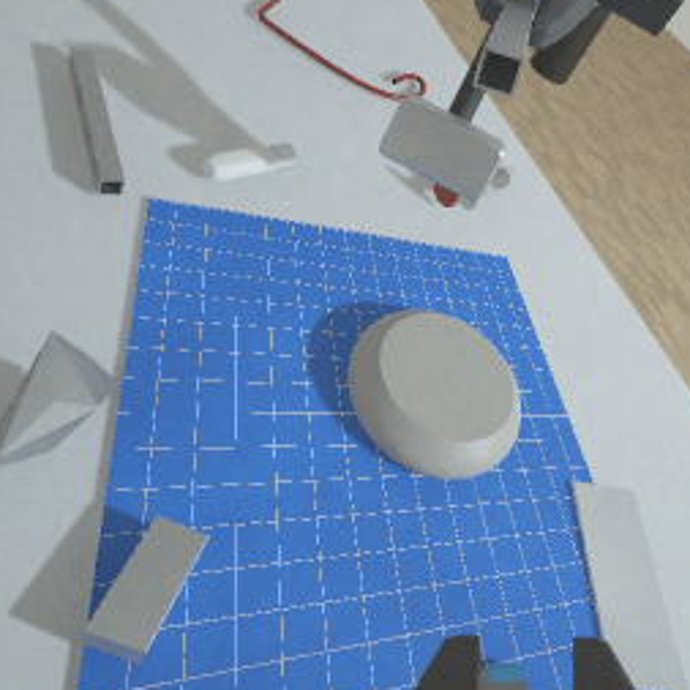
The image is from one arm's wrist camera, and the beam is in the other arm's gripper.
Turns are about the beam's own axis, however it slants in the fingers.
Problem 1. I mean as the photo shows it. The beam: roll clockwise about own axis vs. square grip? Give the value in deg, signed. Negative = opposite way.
-10.6

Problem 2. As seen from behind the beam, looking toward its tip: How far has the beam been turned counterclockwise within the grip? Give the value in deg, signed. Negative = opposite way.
-10.6

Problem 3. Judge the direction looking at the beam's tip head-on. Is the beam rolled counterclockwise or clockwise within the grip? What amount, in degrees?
10.6° counterclockwise

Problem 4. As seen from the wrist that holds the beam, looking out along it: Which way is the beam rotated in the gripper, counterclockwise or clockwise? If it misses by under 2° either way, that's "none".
Clockwise
